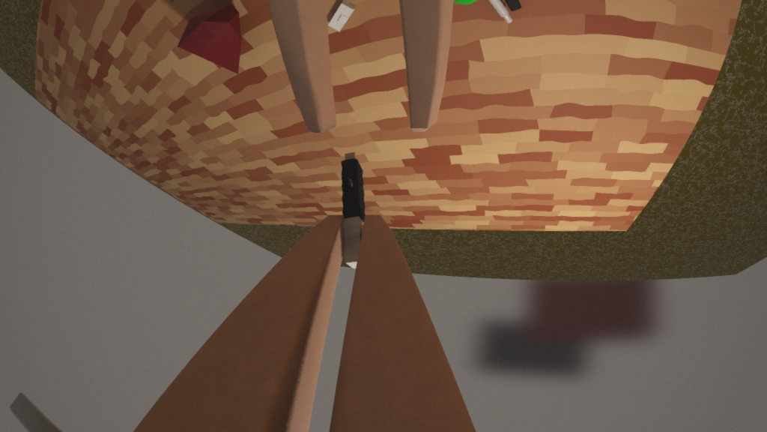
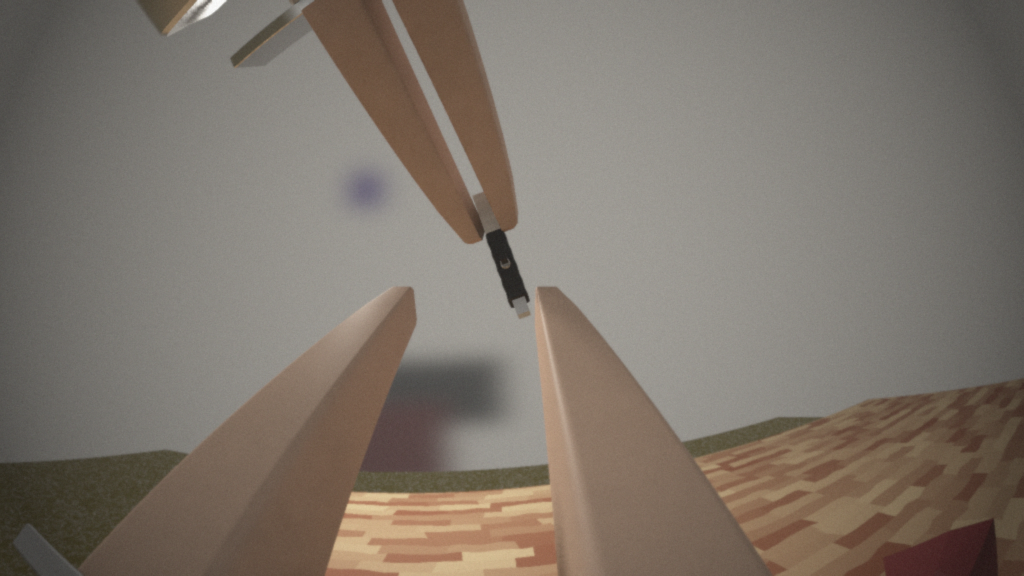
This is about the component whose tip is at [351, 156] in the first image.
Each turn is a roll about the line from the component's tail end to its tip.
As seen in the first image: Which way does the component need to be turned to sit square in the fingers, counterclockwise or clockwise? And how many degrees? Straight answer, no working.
clockwise, 11°

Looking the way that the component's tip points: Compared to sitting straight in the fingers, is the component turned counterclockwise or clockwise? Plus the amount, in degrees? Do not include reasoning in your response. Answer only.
counterclockwise, 11°

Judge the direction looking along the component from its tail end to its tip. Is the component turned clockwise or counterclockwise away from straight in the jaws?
counterclockwise
